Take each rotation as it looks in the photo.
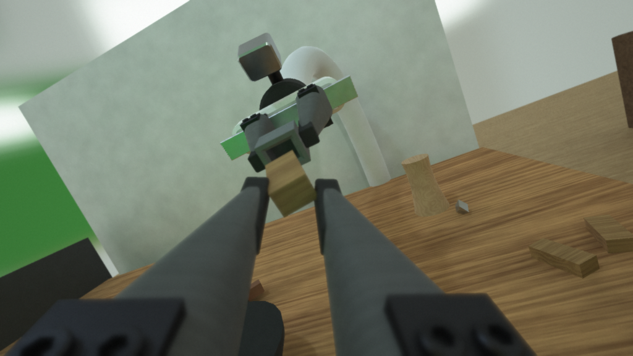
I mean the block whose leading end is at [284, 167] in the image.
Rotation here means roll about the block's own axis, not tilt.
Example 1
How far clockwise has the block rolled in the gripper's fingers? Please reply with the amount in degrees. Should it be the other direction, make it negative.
-31
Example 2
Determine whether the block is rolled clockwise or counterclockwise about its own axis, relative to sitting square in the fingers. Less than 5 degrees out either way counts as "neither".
Counterclockwise
